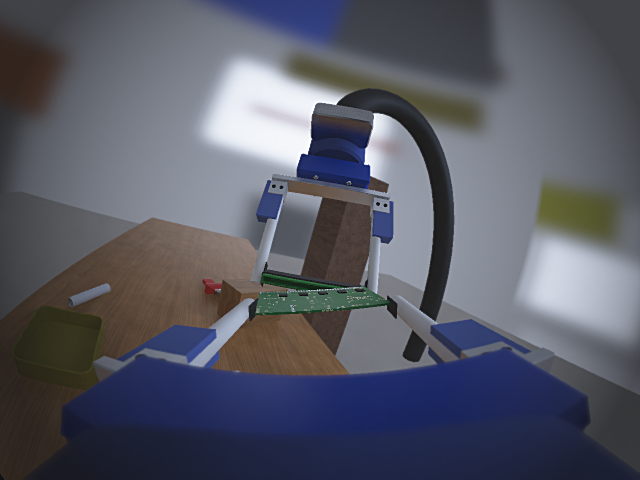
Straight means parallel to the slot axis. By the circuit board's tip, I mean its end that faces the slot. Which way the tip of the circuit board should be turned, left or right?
It should be turned to the right.
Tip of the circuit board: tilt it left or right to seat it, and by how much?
Right by 11°
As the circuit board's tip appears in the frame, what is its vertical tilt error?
Tip tilted up
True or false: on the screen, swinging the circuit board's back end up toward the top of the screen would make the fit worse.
False
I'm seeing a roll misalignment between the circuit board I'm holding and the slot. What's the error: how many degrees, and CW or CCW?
11° CCW
